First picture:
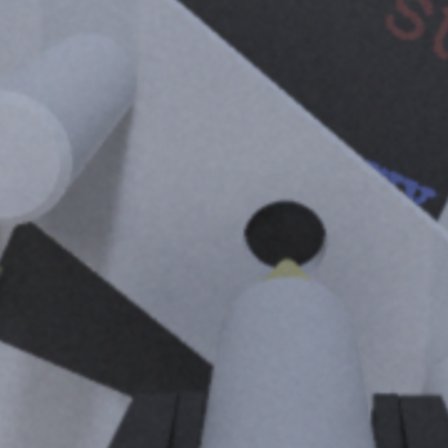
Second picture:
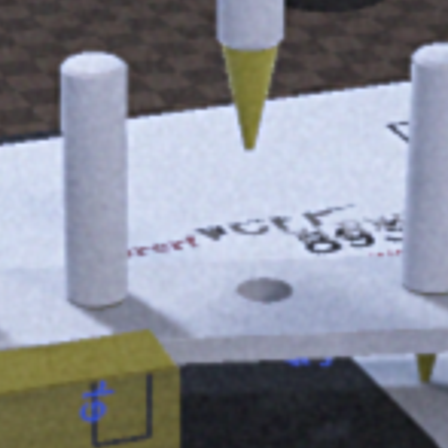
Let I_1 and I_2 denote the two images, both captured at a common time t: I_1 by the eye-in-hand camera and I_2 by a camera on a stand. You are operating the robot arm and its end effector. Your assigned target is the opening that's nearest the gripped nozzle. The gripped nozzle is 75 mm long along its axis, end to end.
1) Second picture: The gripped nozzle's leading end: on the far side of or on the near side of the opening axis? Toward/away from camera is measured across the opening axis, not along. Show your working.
The second picture: tip at x=249, y=149, opening at x=265, y=290
The first picture: tip at x=287, y=269, opening at x=284, y=241
Let g be the gap along the axis, d the offset away from the second picture's camera, and s the offset to the right in the second picture
s ≈ -4.0 mm
In the second picture it looks 29.0 mm out along the axis: 0.9 g + 0.43 d = 29.0
In the first picture it looks 3.3 mm out along the axis: 0.28 g - 0.63 d + 0.72 s = 3.3
Solving: g = 30.4 mm, d = 3.7 mm
Final answer: Far side
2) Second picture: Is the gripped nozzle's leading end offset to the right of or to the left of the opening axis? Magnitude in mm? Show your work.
Tip at x=249, y=149, opening at x=265, y=290
Gap along the axis ≈ 30.4 mm
Pushed straight in, it lands at x=246, y=281
Its miss has a component of 18.8 px left
Scale that way ≈ 4.7 px/mm
Offset = 18.8 / 4.7 = 4.0 mm
Final answer: 4.0 mm left
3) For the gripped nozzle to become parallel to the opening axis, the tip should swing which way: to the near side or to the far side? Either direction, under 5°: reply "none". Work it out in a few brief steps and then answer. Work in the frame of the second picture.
If it were straight, the gripped nozzle would be seen about 68° from end-on
It's seen about 69° from end-on
Its back end leans 69 - 68 = 1° to the far side, so its tip points to the near side
Final answer: none
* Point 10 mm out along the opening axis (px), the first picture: x=284, y=262
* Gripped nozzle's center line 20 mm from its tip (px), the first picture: x=287, y=327
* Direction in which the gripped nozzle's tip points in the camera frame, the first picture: [-0.03, -0.19, 0.98]
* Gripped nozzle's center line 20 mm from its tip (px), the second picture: x=249, y=57
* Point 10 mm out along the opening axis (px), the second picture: x=266, y=247
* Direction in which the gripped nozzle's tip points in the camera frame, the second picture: [0.00, 0.89, 0.45]
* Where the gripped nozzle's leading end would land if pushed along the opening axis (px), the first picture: x=287, y=203
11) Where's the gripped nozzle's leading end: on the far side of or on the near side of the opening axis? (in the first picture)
Near side
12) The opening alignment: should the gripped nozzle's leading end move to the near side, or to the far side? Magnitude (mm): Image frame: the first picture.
5.6 mm to the far side
